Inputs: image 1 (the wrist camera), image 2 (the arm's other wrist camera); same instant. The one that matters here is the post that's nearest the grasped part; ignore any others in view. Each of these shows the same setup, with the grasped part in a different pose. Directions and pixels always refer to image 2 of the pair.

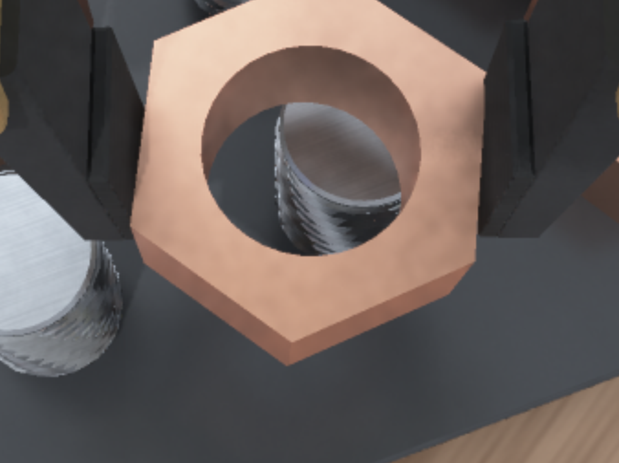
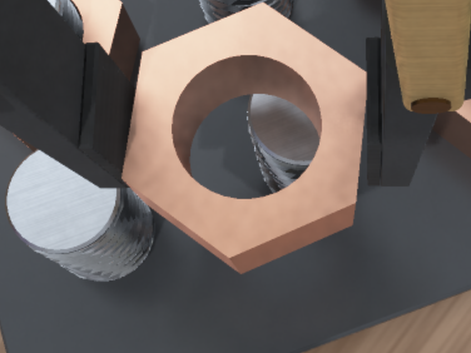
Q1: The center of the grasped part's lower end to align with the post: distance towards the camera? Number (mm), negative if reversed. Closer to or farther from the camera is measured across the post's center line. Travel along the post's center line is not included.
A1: -11.1
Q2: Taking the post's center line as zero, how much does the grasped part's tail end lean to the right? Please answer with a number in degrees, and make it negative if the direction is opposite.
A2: 0
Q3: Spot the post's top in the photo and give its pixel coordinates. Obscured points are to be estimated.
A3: (303, 109)

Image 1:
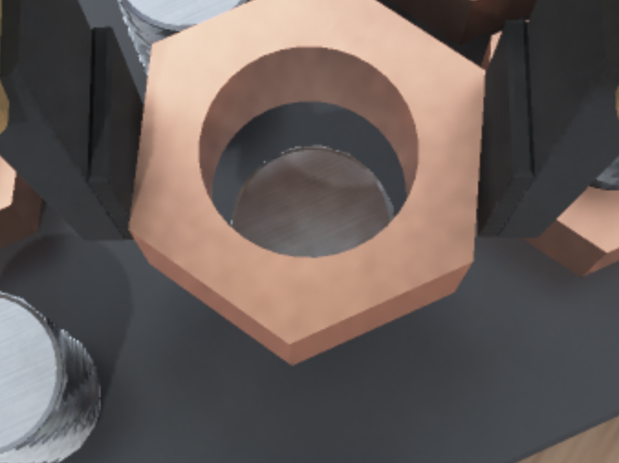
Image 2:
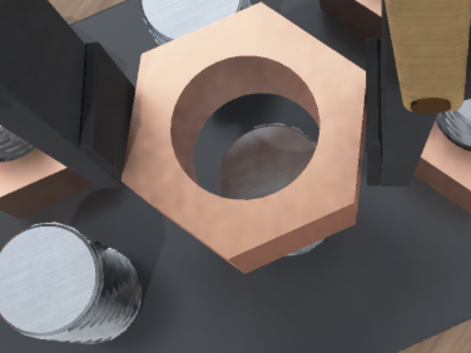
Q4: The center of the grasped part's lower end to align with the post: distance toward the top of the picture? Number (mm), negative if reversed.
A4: 0.1
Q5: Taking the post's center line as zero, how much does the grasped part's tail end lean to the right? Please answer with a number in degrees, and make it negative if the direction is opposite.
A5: 0
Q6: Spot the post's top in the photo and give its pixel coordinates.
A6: (271, 176)

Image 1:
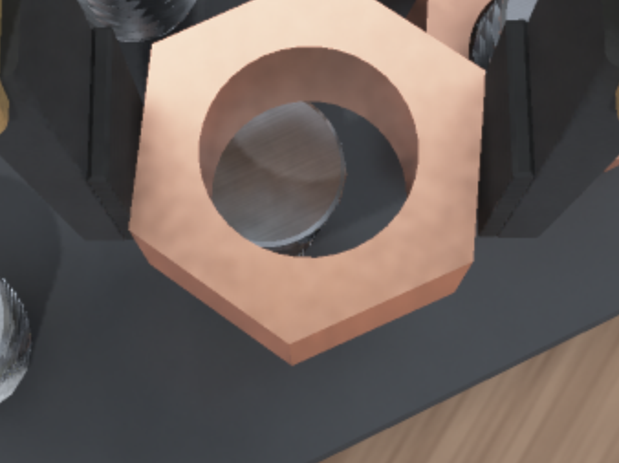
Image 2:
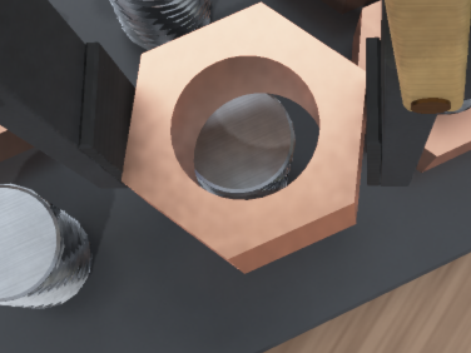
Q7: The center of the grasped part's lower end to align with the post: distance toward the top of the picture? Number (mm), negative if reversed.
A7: 6.9
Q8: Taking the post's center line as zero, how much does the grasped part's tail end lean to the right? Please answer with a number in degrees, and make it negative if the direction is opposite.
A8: -7
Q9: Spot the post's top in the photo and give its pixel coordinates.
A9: (237, 136)
